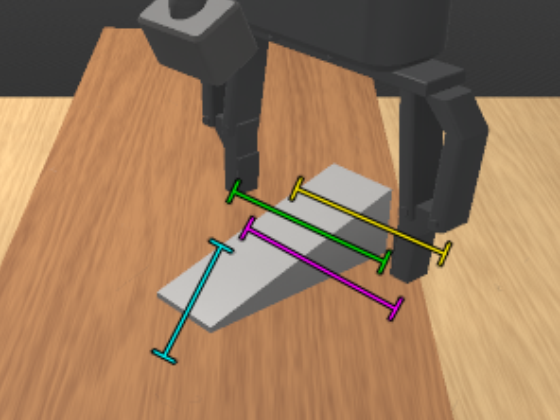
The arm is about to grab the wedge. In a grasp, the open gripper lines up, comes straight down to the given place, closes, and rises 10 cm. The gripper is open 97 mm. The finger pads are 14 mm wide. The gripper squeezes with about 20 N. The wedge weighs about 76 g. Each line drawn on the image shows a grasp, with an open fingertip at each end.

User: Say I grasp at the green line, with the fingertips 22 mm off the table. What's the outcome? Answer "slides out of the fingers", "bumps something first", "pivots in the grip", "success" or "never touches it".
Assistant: success
